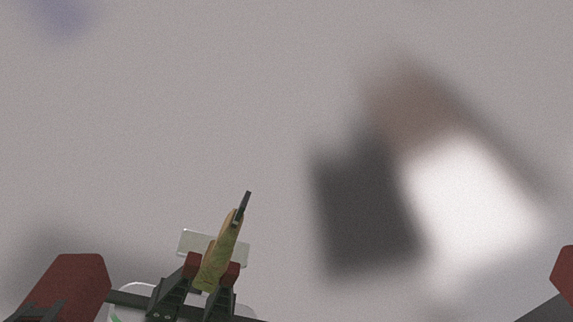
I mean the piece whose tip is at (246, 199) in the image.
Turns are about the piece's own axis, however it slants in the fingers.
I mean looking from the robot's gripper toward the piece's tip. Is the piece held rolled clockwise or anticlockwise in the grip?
anticlockwise
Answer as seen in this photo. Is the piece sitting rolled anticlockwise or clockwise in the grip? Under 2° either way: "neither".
clockwise
